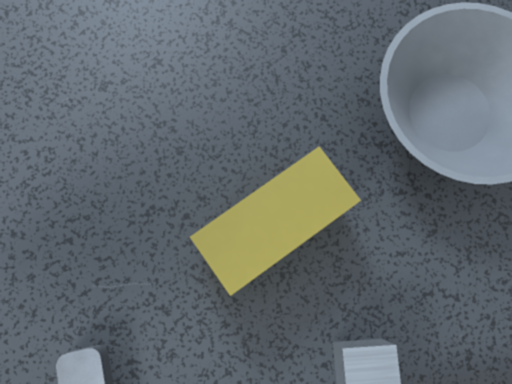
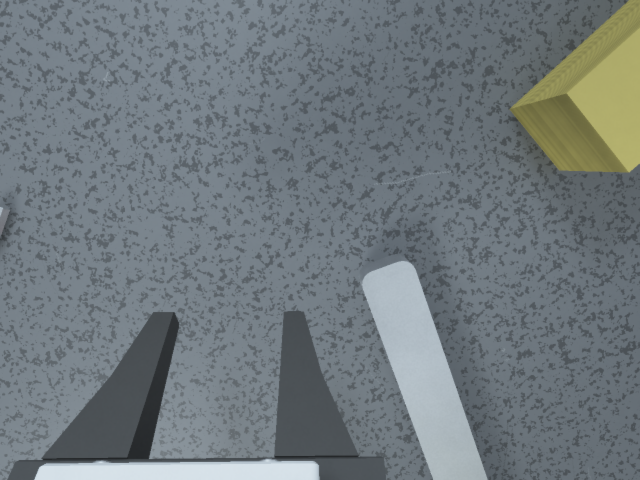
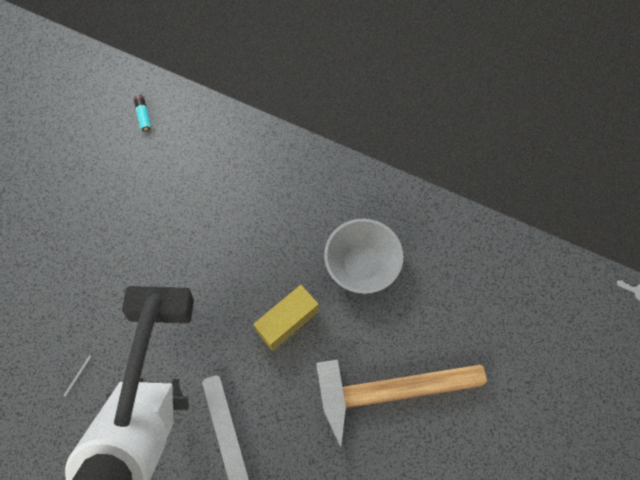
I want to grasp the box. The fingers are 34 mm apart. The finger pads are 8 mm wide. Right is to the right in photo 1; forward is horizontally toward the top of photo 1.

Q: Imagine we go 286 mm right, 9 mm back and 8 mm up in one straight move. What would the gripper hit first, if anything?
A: Nothing
